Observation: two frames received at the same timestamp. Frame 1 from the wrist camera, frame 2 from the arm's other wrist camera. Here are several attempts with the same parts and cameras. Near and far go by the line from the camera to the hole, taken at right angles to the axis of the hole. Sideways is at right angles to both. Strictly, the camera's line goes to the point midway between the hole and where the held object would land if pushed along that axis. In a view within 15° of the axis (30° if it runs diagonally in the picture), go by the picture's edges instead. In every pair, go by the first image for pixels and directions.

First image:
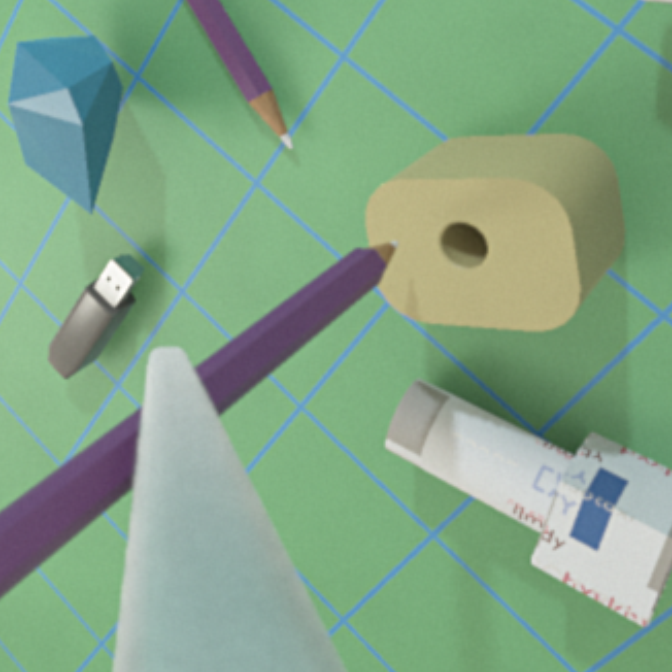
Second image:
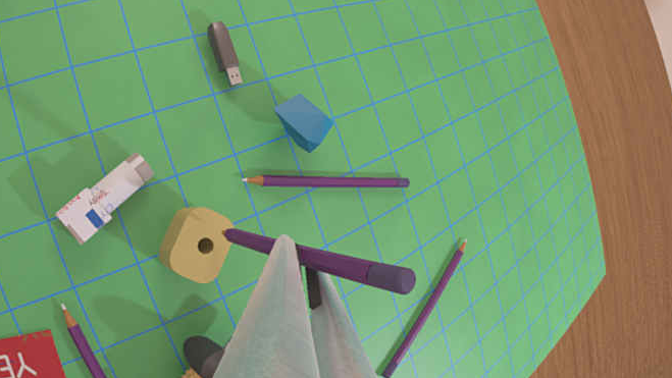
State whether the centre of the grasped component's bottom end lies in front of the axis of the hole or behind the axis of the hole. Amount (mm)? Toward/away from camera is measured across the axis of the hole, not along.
behind, 6.6 mm
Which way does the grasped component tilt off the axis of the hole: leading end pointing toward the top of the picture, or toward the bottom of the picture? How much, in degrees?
0°
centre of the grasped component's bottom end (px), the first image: [396, 242]

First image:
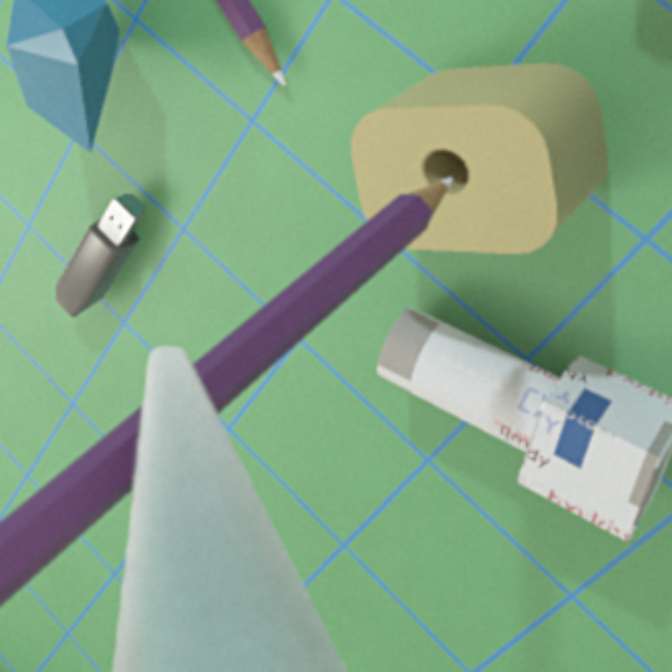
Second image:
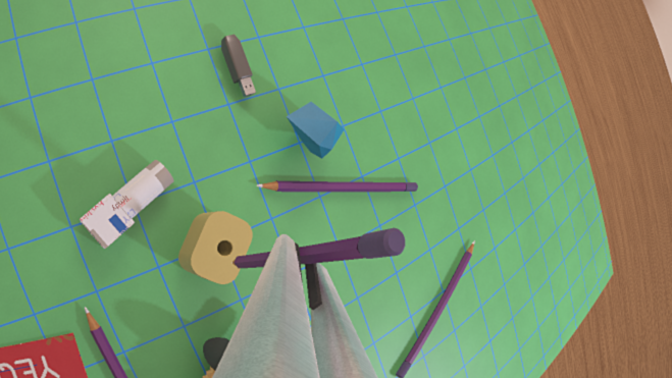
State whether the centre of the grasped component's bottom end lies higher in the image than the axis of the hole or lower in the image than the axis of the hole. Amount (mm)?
higher, 4.9 mm
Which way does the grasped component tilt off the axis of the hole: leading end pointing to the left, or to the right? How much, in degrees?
right, 3°
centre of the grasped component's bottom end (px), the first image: [451, 179]
